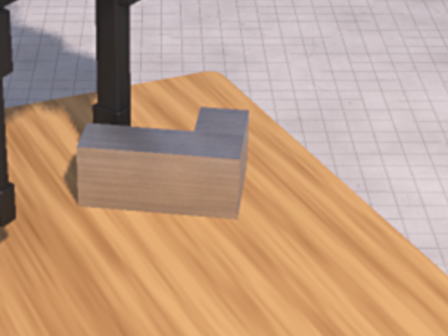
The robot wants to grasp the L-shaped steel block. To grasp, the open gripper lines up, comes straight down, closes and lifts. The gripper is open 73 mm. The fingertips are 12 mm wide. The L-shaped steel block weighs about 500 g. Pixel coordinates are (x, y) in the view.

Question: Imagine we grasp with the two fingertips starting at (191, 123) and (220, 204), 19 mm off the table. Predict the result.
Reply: It's held firmly, and lifts cleanly.
